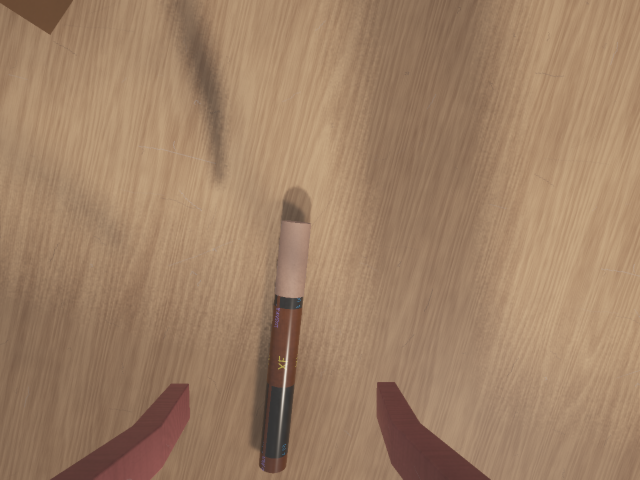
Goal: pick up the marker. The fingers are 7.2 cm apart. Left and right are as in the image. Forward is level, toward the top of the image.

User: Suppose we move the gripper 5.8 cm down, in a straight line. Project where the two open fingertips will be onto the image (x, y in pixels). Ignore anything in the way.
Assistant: (222, 346) and (358, 346)

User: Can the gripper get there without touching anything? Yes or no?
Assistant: Yes

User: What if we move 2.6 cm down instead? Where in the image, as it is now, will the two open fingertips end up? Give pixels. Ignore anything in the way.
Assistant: (207, 372) and (366, 371)

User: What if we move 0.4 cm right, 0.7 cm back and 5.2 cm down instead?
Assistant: (227, 363) and (366, 362)

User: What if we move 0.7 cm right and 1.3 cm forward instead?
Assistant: (206, 369) and (394, 368)

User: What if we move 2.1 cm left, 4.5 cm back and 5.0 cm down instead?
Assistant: (180, 436) and (319, 434)
